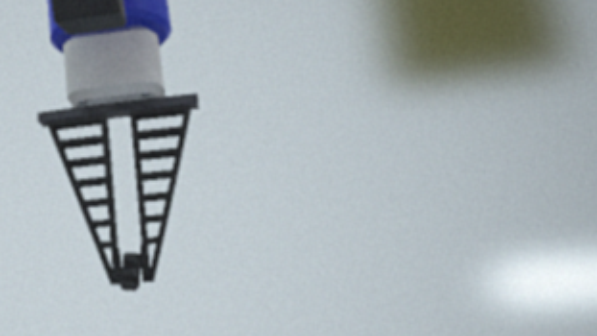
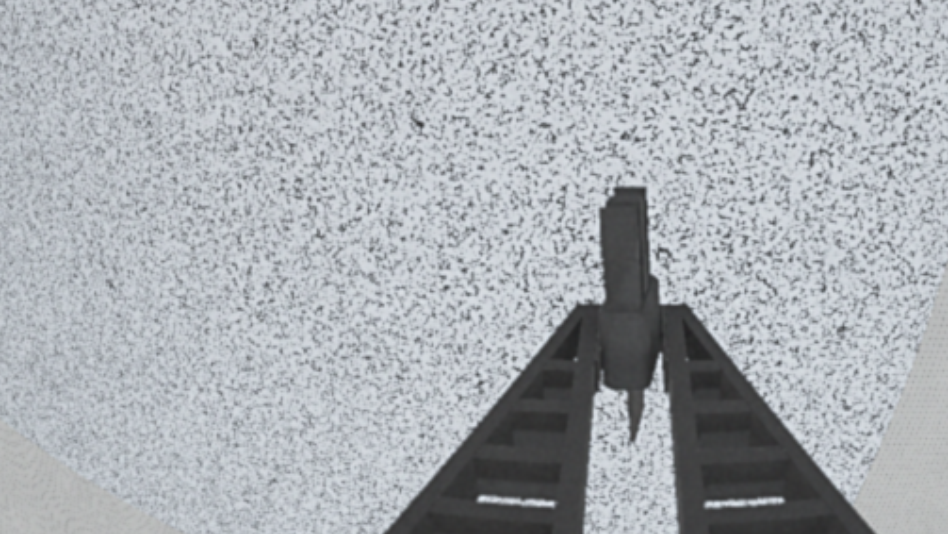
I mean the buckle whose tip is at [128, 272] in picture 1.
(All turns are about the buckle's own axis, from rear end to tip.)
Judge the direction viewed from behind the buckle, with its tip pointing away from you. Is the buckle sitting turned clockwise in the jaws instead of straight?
No
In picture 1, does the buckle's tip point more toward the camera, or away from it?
Toward
